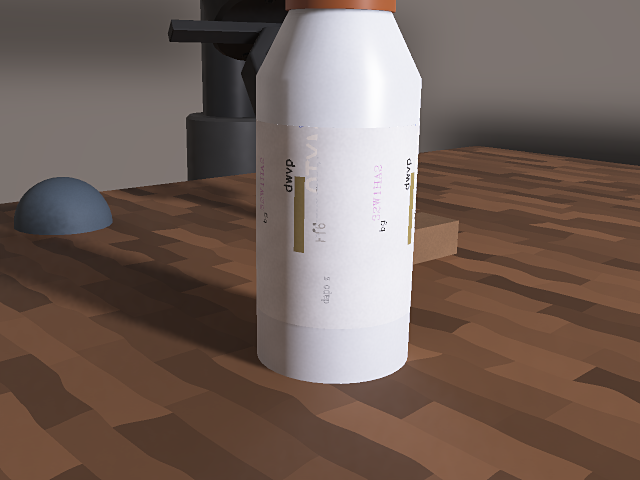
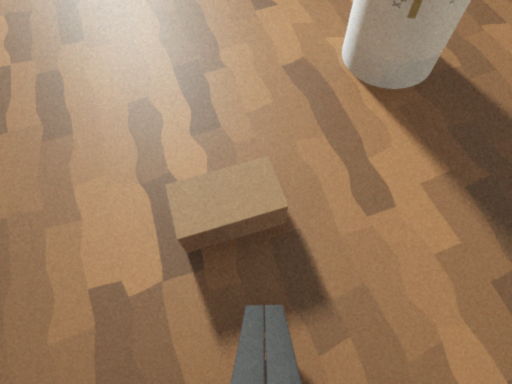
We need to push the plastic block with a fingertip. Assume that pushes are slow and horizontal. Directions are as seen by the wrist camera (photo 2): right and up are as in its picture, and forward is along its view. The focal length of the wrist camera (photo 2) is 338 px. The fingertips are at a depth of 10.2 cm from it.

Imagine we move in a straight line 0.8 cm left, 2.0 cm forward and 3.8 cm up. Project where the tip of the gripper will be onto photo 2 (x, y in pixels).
[240, 199]

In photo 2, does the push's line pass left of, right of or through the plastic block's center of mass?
Right of it

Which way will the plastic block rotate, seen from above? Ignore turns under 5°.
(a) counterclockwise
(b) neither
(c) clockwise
a
